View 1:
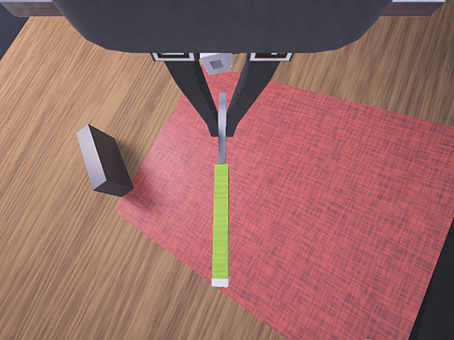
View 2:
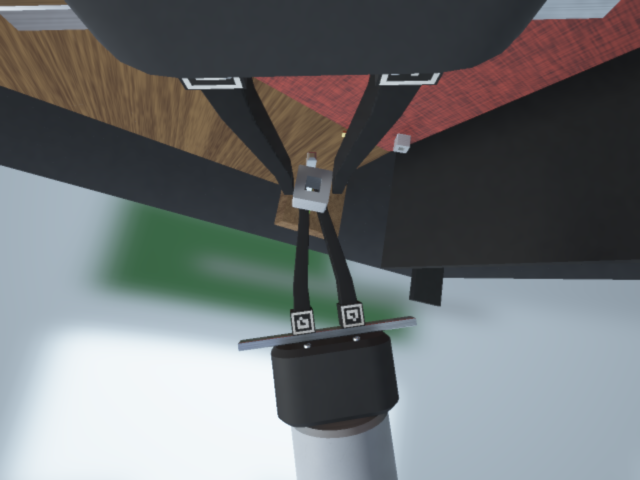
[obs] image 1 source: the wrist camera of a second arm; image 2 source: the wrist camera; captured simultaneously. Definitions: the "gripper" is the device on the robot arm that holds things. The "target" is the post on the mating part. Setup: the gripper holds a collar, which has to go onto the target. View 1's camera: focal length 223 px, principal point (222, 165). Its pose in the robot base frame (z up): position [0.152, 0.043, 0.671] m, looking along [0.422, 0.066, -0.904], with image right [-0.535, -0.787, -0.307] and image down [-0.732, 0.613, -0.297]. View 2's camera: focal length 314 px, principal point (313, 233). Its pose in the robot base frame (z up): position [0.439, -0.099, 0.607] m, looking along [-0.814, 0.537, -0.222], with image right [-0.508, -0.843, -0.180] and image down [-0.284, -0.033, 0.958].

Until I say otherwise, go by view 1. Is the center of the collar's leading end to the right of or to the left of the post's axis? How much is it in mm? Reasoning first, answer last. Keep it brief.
Leading end at (216, 64), post at (222, 93)
Gap along the axis ≈ 5.5 mm
Pushed straight on, it lands at (216, 70)
Its miss has a component of 6.6 px to the left
Scale that way ≈ 1.2 px/mm
Offset = 6.6 / 1.2 = 5.5 mm
=> Left, 5.5 mm
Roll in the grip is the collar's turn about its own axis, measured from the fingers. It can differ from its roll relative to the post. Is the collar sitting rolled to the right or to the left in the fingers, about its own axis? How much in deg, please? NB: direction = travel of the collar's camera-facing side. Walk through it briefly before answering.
Across its leading end, its midline runs from (204, 67) to (229, 62)
Square in the fingers, that would run from (203, 65) to (229, 63)
So it's rolled about 11° to the left
=> Left, 11 degrees
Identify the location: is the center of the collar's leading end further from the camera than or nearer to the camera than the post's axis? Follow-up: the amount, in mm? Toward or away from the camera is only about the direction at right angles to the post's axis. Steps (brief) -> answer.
View 1: leading end at (216, 64), post at (222, 93)
View 2: leading end at (310, 194), post at (312, 155)
Let g be the gap along the axis, d the offset away from view 1's camera, and s the offset to the right in view 1
s ≈ -5.5 mm
In view 1 it looks 21.4 mm out along the axis: 0.82 g - 0.58 d - 0.01 s = 21.4
In view 2 it looks -24.1 mm out along the axis: 0.44 g + 0.86 d + 0.25 s = -24.1
Solving: g = 5.4 mm, d = -29.2 mm
=> Nearer, 29.2 mm
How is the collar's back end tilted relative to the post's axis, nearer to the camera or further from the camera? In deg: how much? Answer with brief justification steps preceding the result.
Leading end at (216, 64)
10 mm back along its center line: (217, 54)
If it were straight, that would be at (216, 54)
The difference has a component of 0.1 px nearer to the camera
At about 0.98 px/mm, that's 0.1 / 0.98 = 0.1 mm
Its back end leans asin(0.1 / 10) = 1° that way, so its leading end points further from the camera
=> Nearer, 1 degree
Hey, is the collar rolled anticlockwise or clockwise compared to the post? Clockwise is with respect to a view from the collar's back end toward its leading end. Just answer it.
Clockwise
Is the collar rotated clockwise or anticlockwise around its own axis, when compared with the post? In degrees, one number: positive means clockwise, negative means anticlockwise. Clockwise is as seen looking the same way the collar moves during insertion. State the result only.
11
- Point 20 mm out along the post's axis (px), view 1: (223, 75)
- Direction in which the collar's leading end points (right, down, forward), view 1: [-0.02, 0.96, -0.29]
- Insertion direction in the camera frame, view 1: [-0.01, 0.95, -0.30]
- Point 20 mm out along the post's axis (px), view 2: (314, 140)
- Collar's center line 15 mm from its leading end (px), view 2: (312, 186)
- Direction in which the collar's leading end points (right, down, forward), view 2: [-0.08, 0.20, 0.98]
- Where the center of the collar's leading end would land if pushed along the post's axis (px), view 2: (310, 197)
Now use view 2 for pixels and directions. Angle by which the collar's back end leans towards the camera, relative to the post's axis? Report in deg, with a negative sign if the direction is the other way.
0
